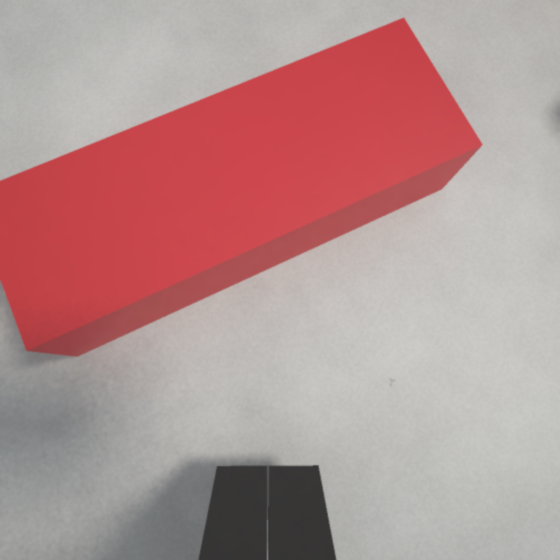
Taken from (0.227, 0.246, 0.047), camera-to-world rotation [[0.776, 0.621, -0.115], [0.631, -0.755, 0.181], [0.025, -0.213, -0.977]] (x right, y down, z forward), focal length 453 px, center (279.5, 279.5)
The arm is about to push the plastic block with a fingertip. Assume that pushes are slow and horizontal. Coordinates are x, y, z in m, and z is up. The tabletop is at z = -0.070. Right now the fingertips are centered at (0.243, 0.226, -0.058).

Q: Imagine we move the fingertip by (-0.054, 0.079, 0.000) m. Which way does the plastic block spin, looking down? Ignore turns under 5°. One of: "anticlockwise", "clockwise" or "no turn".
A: anticlockwise

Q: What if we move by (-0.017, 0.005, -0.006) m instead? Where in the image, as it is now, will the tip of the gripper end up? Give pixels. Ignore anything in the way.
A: (226, 424)
